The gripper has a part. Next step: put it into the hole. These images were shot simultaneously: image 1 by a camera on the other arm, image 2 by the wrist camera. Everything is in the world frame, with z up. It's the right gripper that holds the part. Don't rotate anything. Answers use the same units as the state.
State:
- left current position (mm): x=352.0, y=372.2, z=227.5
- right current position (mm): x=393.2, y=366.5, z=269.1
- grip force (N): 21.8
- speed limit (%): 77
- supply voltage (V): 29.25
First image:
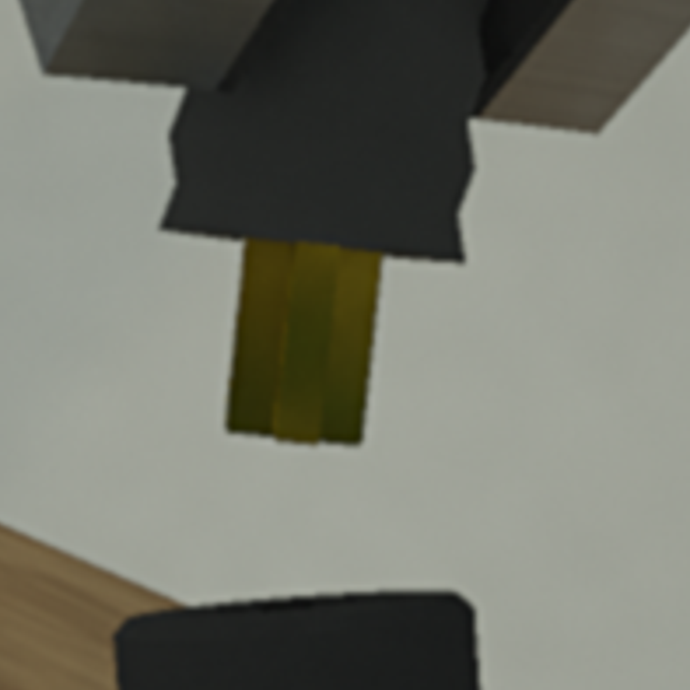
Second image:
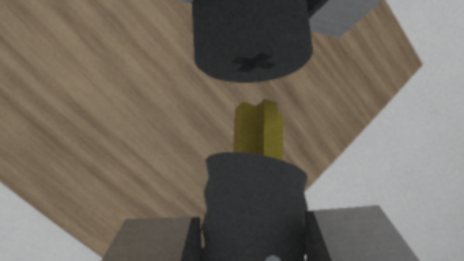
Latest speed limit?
77%
